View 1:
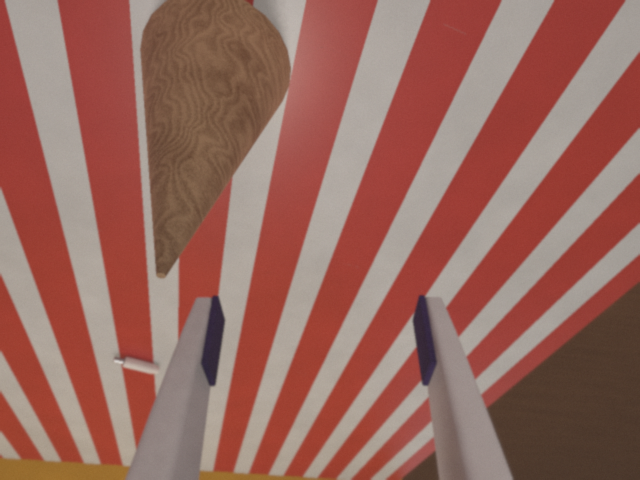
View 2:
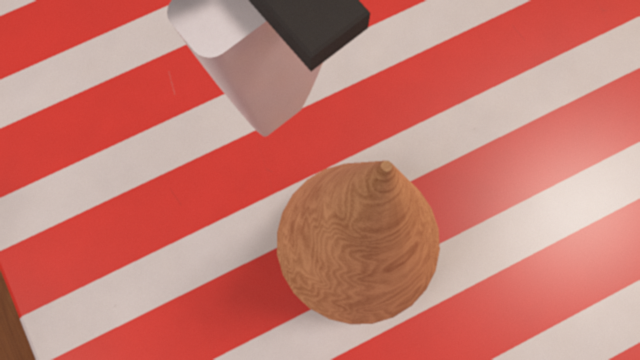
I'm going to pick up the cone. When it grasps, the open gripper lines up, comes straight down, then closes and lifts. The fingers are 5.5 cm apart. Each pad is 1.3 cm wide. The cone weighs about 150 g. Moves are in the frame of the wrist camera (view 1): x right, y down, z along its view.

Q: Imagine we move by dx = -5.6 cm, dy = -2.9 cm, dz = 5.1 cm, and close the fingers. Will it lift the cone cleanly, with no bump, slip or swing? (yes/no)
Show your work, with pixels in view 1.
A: Open fingertips: (105, 215) and (246, 215)
Their height above the table: 11.4 cm
Way in: clear.
The fingers overlap it by 2.8 cm from their tips.
Width at the pads: 1.8 cm
Once gripped, the pads press on it about 15° from head-on.
Weight: about 150 g
Center of mass: (206, 106), 0.1 cm horizontally from the middle of where it's gripped
The pads can hold that.
Answer: yes

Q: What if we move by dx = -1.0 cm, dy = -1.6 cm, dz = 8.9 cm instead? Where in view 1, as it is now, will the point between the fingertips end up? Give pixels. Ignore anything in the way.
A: (297, 247)

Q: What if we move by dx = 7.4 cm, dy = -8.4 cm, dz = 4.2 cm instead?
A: (517, 65)

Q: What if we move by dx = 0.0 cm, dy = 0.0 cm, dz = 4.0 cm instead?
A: (319, 292)

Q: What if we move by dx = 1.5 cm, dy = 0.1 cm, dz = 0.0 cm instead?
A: (371, 312)
